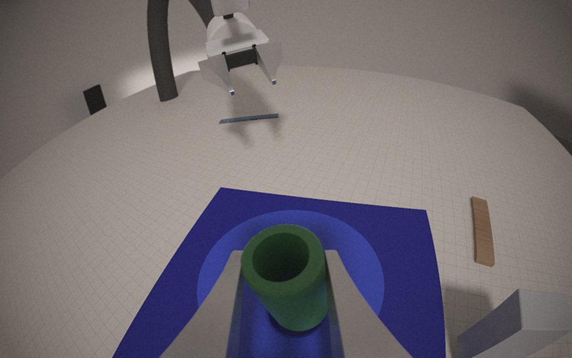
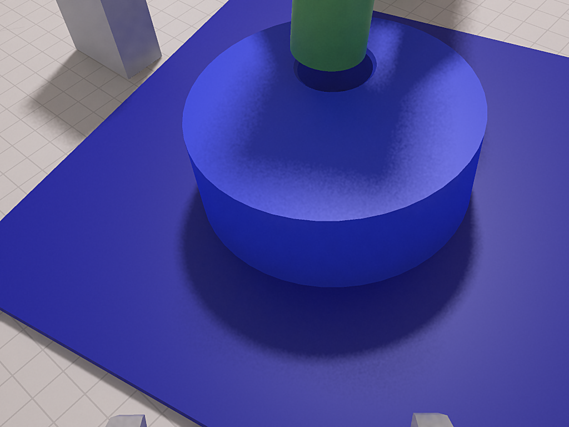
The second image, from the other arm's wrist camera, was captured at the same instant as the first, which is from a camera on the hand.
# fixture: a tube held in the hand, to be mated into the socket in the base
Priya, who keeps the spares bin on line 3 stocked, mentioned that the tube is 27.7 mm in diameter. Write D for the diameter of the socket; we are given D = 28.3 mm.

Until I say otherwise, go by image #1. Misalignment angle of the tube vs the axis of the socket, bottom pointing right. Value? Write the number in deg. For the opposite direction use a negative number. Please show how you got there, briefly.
Bottom at (299, 303)
30 mm back along its center line: (288, 277)
If it were straight, that would be at (297, 272)
The difference has a component of 9.3 px left
At about 2.68 px/mm, that's 9.3 / 2.68 = 3.5 mm
Its tail end leans asin(3.5 / 30) = 7° that way, so its bottom points right
Answer: 7
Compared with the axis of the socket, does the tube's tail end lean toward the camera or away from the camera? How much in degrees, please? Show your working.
Bottom at (299, 303)
30 mm back along its center line: (288, 277)
If it were straight, that would be at (297, 272)
The difference has a component of 3.4 px toward the camera
At about 2.25 px/mm, that's 3.4 / 2.25 = 1.5 mm
Its tail end leans asin(1.5 / 30) = 3° that way, so its bottom points away from the camera
Answer: toward, 3 deg
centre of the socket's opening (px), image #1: (295, 310)
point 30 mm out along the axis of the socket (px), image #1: (292, 282)
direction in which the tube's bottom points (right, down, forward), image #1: [0.18, 0.76, 0.63]
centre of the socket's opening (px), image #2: (334, 64)
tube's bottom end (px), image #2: (328, 48)
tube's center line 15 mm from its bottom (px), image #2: (331, 10)
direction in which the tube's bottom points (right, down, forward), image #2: [-0.04, 0.64, 0.76]
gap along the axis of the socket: 7.5 mm
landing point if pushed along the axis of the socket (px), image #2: (328, 64)
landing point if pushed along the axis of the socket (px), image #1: (300, 309)
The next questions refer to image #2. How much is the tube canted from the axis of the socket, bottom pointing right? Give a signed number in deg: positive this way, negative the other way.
-7
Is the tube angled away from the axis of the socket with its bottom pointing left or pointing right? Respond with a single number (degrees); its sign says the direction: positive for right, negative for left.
-7
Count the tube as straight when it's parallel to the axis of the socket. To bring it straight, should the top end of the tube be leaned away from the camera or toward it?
Lean it 2 degrees toward the camera.
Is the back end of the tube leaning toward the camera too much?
No
